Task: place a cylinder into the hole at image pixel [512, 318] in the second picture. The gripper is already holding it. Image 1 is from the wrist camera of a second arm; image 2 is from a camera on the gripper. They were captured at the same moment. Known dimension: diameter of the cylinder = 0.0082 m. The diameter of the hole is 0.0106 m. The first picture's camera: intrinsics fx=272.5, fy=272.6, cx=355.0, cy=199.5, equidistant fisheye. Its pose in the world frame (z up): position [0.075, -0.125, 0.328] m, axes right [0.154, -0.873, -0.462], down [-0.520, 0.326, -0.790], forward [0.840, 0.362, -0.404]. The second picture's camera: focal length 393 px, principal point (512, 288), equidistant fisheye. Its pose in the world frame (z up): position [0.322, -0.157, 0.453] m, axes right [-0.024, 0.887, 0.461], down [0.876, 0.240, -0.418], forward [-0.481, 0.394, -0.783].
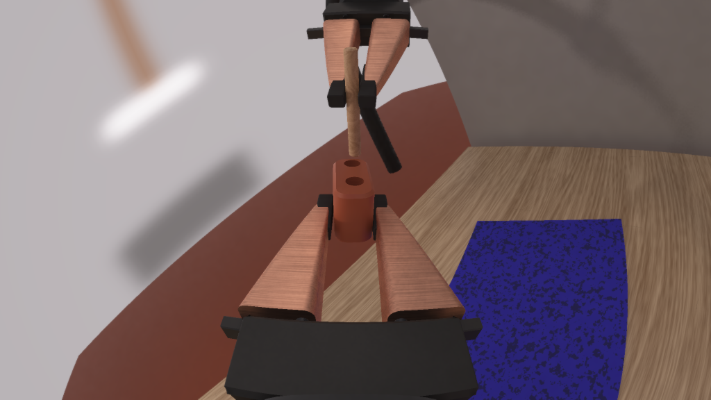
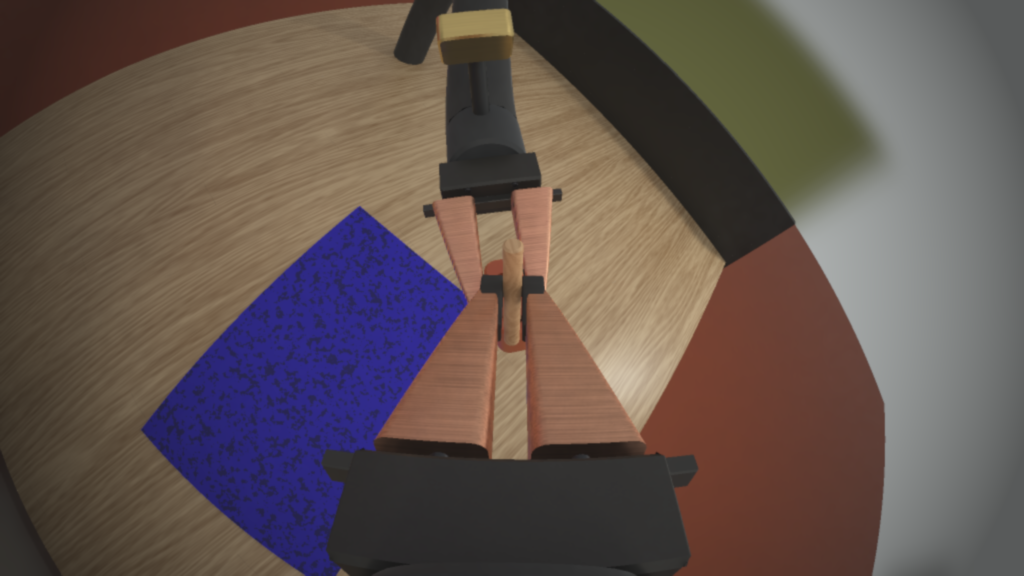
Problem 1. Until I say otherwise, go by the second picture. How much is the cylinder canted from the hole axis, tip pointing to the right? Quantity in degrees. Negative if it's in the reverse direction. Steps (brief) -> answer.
Tip at (511, 339)
50 mm back along its center line: (512, 280)
If it were straight, that would be at (509, 296)
The difference has a component of 4.3 px to the right
At about 2.35 px/mm, that's 4.3 / 2.35 = 1.8 mm
Its tail end leans asin(1.8 / 50) = 2° that way, so its tip points to the left
Final answer: -2

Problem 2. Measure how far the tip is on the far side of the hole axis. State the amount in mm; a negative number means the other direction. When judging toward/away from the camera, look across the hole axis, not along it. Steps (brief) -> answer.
The second picture: tip at (511, 339), hole at (512, 318)
The first picture: tip at (355, 154), hole at (352, 163)
Let g be the gap along the axis, d the offset away from the second picture's camera, and s the offset to the right in the second picture
s ≈ -0.9 mm
In the second picture it looks -11.7 mm out along the axis: 0.41 g + 0.91 d = -11.7
In the first picture it looks 6.0 mm out along the axis: 0.91 g - 0.41 d + 0.04 s = 6.0
Solving: g = 0.7 mm, d = -13.2 mm
Final answer: -13.2

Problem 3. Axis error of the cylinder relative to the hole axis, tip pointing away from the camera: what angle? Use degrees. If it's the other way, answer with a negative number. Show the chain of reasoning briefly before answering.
Tip at (511, 339)
50 mm back along its center line: (512, 280)
If it were straight, that would be at (509, 296)
The difference has a component of 16.9 px further from the camera
At about 2.06 px/mm, that's 16.9 / 2.06 = 8.2 mm
Its tail end leans asin(8.2 / 50) = 9° that way, so its tip points nearer to the camera
Final answer: -9
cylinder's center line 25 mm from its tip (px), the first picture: (353, 121)
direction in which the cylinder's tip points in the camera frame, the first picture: [0.04, 0.75, 0.66]
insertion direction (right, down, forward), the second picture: [0.02, 0.48, 0.88]
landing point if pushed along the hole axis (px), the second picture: (511, 340)
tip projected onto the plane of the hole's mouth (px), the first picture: (355, 155)

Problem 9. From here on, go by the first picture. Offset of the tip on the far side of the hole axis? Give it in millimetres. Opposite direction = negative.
13.0
